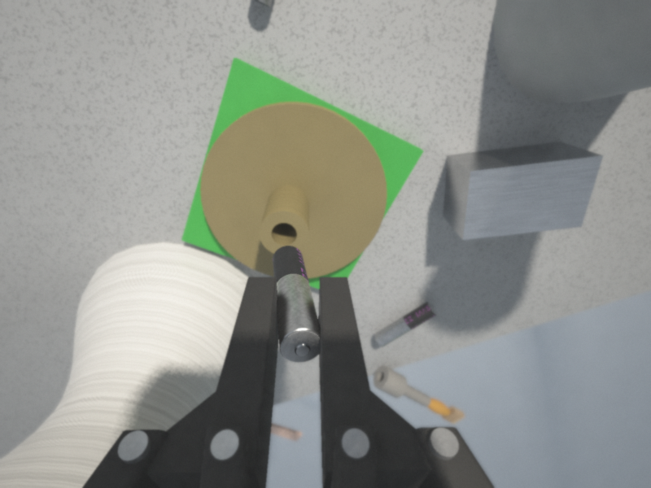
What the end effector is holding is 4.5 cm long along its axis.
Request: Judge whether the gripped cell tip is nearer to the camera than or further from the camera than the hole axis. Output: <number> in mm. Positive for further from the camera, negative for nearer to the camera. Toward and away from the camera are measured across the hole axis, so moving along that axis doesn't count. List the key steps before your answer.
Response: Tip at (287, 258), hole at (284, 234)
Gap along the axis ≈ 29.8 mm
Pushed straight in, it lands at (291, 222)
Its miss has a component of 12.8 px nearer to the camera
Scale that way ≈ 2.07 px/mm
Offset = 12.8 / 2.07 = 6.2 mm
Answer: -6.2
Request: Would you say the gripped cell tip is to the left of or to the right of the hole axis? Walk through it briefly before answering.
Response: Tip at (287, 258), hole at (284, 234)
Gap along the axis ≈ 29.8 mm
Pushed straight in, it lands at (291, 222)
Its miss has a component of 5.9 px to the right
Scale that way ≈ 2.32 px/mm
Offset = 5.9 / 2.32 = 2.5 mm
Answer: Right
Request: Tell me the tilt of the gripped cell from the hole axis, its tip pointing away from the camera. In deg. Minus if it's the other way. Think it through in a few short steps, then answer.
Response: Tip at (287, 258)
30 mm back along its center line: (296, 310)
If it were straight, that would be at (281, 315)
The difference has a component of 5.6 px nearer to the camera
At about 2.85 px/mm, that's 5.6 / 2.85 = 2.0 mm
Its tail end leans asin(2.0 / 30) = 4° that way, so its tip points further from the camera
Answer: 4
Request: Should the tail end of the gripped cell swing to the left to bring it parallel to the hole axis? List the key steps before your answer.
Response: Tip at (287, 258)
30 mm back along its center line: (296, 310)
If it were straight, that would be at (281, 315)
The difference has a component of 13.9 px to the right
At about 3.68 px/mm, that's 13.9 / 3.68 = 3.8 mm
Its tail end leans asin(3.8 / 30) = 7° that way, so its tip points to the left
Answer: Yes
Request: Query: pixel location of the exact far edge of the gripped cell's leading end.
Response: (286, 270)
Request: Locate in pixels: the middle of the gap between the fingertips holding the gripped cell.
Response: (298, 302)
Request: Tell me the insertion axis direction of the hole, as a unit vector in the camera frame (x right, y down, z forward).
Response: [-0.02, -0.50, 0.87]
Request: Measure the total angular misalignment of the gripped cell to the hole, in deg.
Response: 8 degrees
